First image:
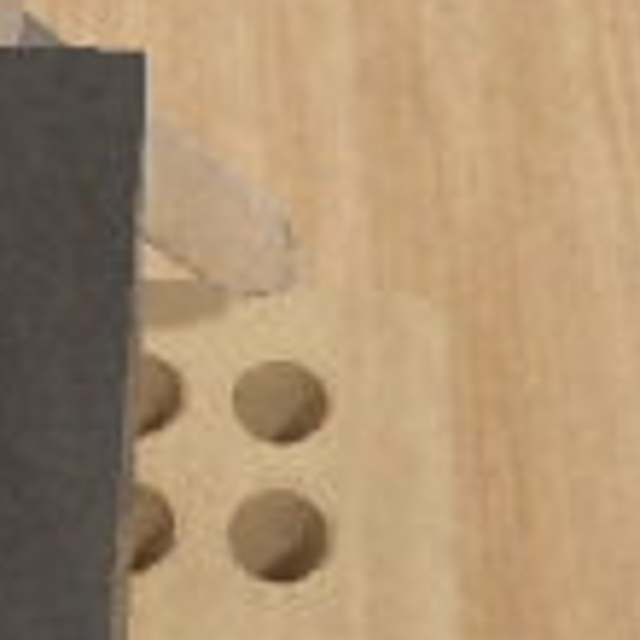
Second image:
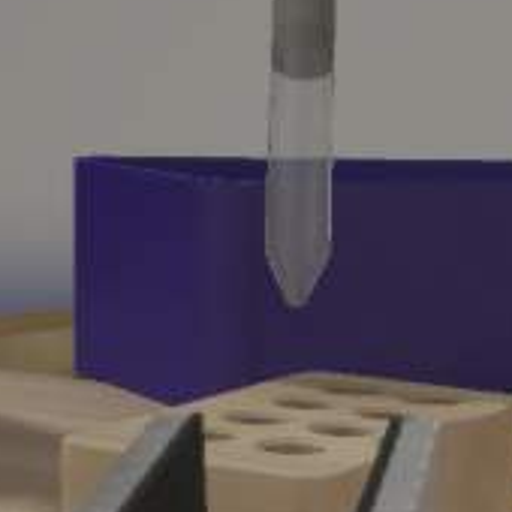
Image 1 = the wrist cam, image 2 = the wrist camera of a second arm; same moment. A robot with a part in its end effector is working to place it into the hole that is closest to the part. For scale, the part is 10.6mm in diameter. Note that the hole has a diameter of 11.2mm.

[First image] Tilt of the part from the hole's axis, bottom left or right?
Right

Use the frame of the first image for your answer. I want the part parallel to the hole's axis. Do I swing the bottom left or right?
Left

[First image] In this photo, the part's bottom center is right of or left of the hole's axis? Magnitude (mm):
0.5 mm left

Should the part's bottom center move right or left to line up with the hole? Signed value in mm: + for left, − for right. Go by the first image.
-0.5

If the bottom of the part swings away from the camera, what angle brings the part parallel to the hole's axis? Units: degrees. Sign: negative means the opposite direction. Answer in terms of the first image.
-19
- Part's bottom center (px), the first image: (286, 279)
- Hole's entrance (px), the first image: (281, 396)
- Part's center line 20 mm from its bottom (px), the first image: (201, 216)
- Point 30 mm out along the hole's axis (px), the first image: (295, 236)
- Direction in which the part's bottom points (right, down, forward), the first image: [0.47, 0.49, 0.74]
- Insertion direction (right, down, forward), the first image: [-0.02, 0.76, 0.65]
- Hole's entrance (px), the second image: (294, 445)
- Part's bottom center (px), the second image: (295, 304)
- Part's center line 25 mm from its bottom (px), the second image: (299, 167)
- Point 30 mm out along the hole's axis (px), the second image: (298, 262)
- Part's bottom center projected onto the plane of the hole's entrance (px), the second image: (292, 444)
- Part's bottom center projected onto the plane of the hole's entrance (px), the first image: (276, 400)

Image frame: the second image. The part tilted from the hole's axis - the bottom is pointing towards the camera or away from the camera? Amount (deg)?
33° towards

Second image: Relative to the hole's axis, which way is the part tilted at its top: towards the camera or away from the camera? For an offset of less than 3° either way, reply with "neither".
Away
